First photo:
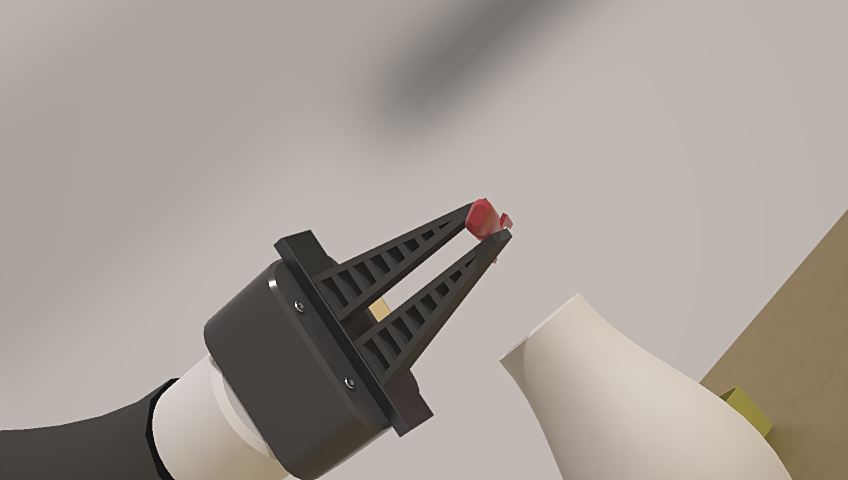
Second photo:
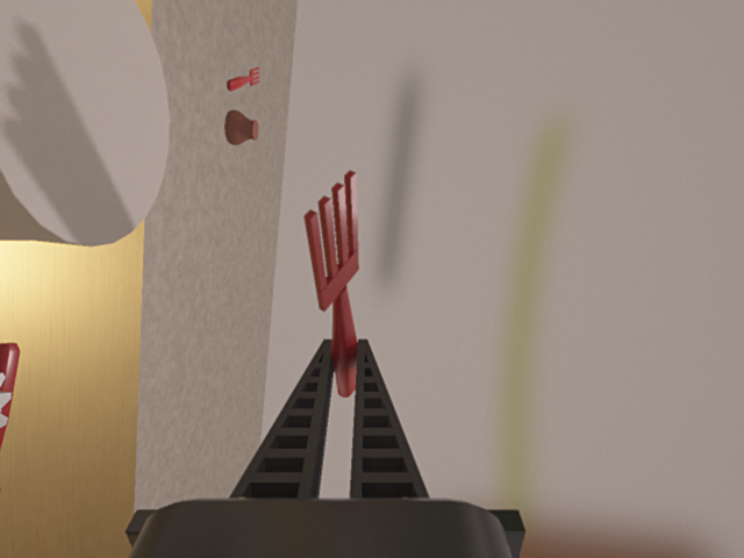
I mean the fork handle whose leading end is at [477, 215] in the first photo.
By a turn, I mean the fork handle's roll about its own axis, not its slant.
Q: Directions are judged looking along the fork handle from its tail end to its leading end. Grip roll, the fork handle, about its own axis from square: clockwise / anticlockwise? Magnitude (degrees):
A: Clockwise, 31 degrees
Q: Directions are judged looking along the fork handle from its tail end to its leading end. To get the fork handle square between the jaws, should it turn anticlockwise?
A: Yes
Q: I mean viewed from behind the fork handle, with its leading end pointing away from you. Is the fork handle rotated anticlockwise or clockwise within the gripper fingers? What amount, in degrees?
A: Clockwise, 31 degrees
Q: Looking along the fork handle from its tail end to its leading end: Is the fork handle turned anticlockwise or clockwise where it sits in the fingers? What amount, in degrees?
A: Clockwise, 31 degrees
